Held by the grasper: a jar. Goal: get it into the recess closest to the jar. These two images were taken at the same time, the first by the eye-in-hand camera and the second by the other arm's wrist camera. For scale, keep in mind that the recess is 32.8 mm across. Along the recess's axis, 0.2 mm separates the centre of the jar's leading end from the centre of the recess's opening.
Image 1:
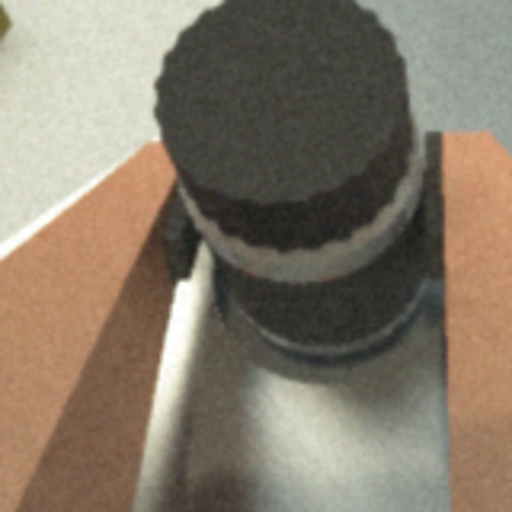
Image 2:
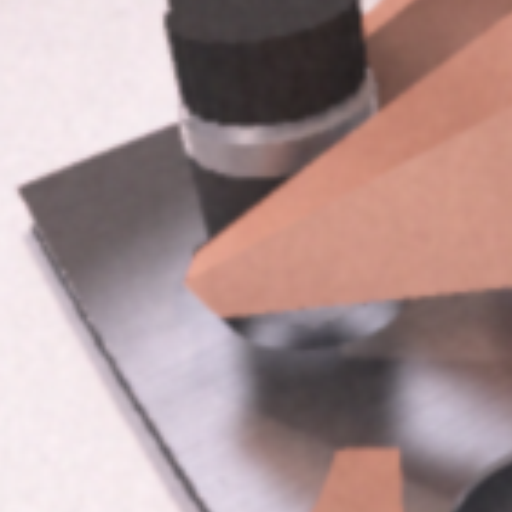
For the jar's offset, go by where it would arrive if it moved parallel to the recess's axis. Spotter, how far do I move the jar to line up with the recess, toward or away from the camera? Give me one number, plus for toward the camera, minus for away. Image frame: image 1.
+1.1 mm

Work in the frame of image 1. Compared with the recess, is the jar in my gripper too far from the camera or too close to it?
It's too far from the camera.

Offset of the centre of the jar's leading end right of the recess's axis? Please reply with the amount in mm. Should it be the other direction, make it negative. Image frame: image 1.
0.4

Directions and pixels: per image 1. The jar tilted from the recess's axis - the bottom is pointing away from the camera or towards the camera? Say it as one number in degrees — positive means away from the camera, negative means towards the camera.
0
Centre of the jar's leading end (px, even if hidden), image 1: [329, 263]
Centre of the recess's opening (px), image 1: [329, 271]
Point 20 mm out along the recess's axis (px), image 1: [310, 211]
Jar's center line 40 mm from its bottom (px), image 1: [288, 122]
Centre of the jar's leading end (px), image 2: [307, 277]
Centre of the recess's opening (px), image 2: [314, 278]
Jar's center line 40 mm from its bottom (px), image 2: [268, 49]
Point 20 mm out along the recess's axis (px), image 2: [296, 173]
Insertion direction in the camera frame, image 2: [0.09, 0.78, 0.62]
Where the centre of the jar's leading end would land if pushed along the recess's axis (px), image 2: [307, 278]
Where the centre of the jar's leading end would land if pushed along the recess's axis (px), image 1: [330, 263]
